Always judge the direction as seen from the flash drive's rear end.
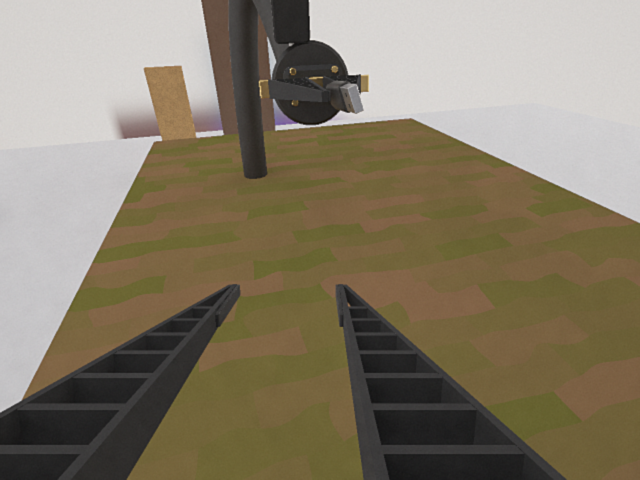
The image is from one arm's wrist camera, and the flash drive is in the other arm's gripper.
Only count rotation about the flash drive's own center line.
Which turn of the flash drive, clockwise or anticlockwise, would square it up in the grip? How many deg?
anticlockwise, 19°
